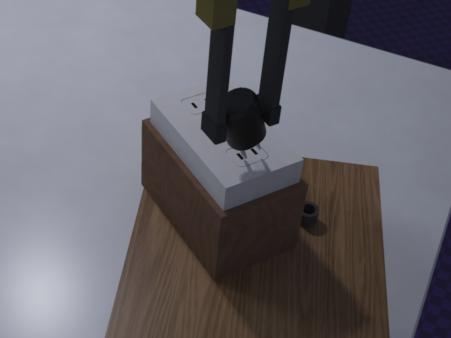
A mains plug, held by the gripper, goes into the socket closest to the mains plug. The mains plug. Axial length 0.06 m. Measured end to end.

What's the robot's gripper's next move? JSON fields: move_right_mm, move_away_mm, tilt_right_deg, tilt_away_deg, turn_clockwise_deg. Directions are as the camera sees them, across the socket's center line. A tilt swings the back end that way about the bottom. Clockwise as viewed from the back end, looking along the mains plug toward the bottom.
{"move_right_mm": -2.8, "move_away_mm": 3.5, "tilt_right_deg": 15, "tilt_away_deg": 14, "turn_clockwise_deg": 0}
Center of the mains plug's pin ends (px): (251, 151)
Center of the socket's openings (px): (247, 153)
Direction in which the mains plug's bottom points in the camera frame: [0.20, 0.57, 0.80]
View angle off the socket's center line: 49 degrees
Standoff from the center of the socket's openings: 0.57 cm
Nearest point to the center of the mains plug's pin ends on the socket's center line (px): (247, 148)
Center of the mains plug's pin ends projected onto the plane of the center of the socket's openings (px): (250, 157)
